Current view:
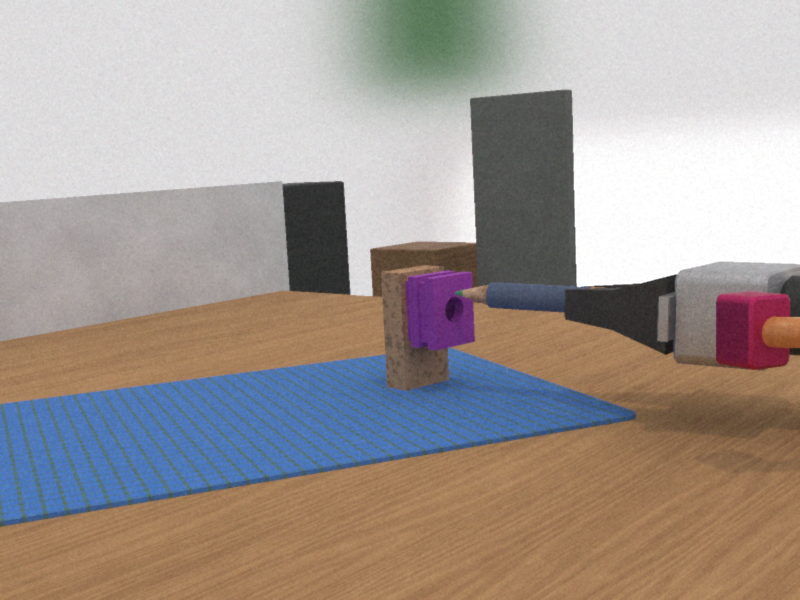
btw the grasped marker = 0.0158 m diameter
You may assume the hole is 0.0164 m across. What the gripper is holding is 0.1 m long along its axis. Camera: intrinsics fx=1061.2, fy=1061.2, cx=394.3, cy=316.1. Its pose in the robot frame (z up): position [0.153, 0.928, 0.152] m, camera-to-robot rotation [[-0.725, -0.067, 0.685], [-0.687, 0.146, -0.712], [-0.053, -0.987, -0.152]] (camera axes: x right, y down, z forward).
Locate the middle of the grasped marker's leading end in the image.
(455,293)

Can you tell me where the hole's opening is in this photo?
(454,309)

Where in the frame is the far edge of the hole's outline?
(463,310)

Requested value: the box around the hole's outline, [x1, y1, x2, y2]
[445, 296, 463, 322]

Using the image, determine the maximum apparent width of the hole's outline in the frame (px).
26

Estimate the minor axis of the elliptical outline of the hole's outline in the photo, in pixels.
18

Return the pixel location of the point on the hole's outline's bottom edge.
(453,322)

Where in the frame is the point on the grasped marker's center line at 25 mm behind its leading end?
(490,295)

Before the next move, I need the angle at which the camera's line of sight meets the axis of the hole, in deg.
46

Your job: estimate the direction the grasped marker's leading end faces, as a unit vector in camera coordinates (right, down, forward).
[-0.84, -0.06, 0.54]

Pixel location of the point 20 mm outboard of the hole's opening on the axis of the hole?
(477,312)

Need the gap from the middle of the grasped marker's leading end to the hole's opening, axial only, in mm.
1.5

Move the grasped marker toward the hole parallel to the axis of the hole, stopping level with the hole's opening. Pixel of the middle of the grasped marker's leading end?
(453,292)

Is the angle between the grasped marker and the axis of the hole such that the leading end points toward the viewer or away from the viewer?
Toward

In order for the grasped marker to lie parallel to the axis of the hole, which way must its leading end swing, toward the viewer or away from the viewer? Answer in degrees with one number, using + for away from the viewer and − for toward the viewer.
15

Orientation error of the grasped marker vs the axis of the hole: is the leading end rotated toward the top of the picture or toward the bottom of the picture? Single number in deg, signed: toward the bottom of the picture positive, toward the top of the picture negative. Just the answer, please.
2

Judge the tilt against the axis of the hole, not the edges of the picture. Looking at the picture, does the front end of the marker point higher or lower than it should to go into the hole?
lower

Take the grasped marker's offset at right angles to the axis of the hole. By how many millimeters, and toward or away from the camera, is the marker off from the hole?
2.1 mm toward the camera.

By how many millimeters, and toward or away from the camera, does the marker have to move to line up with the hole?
2.1 mm away from the camera.

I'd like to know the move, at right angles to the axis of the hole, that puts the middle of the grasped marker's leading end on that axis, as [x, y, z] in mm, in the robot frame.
[0.0, 0.0, -10.7]

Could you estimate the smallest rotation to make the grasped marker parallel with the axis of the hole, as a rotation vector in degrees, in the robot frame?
[0, 1, -15]

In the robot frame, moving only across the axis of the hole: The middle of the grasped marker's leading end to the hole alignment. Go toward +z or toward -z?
-z
